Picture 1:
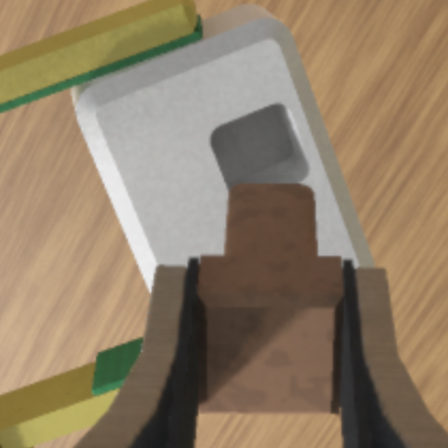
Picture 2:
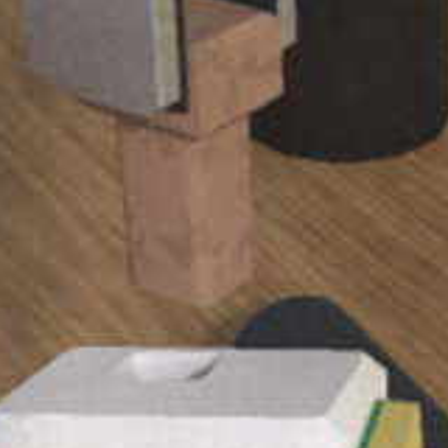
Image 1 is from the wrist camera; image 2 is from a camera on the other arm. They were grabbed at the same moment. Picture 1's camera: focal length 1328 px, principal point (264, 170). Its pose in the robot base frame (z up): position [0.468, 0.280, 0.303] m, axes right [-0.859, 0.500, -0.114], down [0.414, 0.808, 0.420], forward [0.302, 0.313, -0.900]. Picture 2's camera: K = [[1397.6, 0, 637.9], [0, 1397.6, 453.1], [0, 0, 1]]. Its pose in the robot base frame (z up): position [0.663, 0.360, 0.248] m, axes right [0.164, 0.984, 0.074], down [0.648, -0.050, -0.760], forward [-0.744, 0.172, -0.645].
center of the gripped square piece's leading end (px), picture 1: (271, 221)
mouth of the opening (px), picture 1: (260, 154)
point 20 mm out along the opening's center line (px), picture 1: (290, 195)
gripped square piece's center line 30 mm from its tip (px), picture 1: (269, 354)
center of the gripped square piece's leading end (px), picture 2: (193, 279)
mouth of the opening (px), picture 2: (166, 365)
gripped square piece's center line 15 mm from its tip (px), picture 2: (185, 159)
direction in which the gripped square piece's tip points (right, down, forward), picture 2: [-0.12, 0.81, 0.57]
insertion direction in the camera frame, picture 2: [-0.01, 0.93, 0.36]
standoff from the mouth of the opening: 11 mm
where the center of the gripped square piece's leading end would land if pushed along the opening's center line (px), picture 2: (202, 373)
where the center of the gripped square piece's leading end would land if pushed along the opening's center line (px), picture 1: (255, 196)
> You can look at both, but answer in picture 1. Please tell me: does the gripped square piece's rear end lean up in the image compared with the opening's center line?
no
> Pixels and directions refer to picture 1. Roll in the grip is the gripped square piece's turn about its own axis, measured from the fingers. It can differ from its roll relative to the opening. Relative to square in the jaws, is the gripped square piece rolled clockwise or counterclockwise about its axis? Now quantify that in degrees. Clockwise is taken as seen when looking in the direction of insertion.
0 degrees
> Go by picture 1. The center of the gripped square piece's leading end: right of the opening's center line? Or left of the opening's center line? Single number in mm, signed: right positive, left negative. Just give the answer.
-1
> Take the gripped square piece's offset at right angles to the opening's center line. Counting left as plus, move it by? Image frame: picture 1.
-1 mm
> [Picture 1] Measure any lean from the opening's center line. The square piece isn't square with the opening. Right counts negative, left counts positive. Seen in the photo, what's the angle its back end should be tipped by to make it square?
-11°
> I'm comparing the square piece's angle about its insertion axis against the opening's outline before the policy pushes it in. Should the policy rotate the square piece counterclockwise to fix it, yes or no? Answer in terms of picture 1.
Yes.
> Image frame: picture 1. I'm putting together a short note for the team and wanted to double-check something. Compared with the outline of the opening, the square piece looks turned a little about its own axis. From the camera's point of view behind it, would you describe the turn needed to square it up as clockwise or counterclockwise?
Counterclockwise
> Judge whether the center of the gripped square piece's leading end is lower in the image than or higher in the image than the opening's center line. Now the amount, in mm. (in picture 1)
lower, 6 mm
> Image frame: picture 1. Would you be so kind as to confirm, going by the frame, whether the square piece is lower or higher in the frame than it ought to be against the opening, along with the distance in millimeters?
Lower, 6 mm
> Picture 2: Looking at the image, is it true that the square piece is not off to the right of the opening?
No
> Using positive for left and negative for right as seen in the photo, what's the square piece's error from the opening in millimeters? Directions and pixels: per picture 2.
-4 mm
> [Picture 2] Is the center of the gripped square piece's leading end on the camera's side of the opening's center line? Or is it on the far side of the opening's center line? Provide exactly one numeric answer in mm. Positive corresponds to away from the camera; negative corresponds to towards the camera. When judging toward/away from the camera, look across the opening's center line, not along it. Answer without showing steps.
-4
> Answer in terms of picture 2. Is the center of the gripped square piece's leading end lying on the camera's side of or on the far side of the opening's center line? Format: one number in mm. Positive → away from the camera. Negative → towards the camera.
-4
